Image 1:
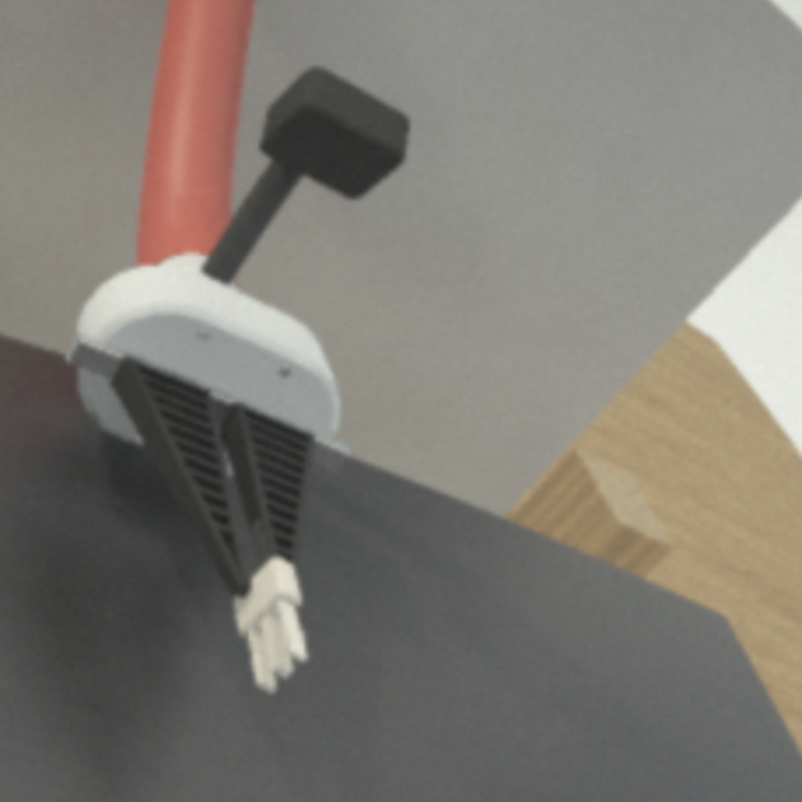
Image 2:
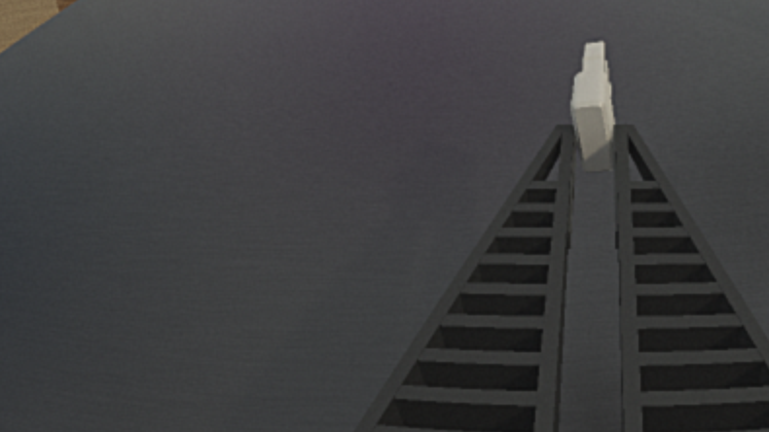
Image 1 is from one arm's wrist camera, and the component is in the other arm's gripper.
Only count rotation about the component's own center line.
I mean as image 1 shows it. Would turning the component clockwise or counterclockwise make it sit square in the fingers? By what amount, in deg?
7.8° counterclockwise

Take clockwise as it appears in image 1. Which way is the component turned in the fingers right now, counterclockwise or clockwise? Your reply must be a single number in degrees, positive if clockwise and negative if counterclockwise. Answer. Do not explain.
7.8

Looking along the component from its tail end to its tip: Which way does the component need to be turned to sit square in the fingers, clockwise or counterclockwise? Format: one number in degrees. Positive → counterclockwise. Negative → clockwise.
-7.8
